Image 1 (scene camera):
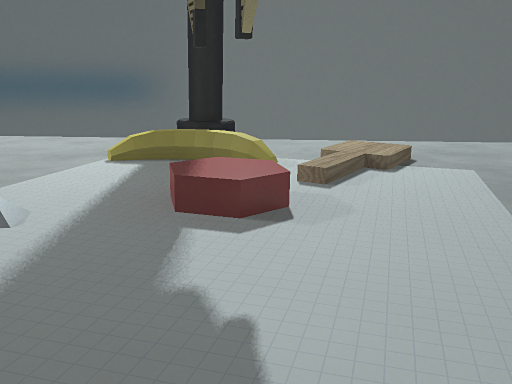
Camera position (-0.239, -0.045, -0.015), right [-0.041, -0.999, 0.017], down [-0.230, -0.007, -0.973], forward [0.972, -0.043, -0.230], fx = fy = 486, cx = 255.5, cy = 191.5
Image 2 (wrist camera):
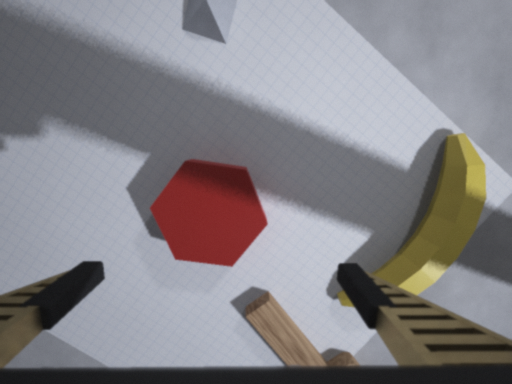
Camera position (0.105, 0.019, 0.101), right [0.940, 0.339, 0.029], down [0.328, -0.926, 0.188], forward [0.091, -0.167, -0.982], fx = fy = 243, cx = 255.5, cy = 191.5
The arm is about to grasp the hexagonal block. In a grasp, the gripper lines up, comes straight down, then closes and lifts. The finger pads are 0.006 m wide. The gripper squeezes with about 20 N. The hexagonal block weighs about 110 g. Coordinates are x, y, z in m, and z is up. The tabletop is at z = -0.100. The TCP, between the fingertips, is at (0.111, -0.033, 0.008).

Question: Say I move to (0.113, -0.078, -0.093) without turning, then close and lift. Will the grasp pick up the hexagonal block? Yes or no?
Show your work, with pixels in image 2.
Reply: Open fingertips: (163, 257) and (276, 258)
Their height above the table: 0.007 m
Way in: clear.
The fingers overlap it by 0.018 m from their tips.
They only catch its edge, so the first finger pushes it aside.
Answer: No

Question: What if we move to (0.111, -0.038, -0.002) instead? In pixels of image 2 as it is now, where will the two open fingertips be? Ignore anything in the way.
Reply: (114, 269) and (325, 270)

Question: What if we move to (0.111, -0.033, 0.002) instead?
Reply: (111, 264) and (332, 265)
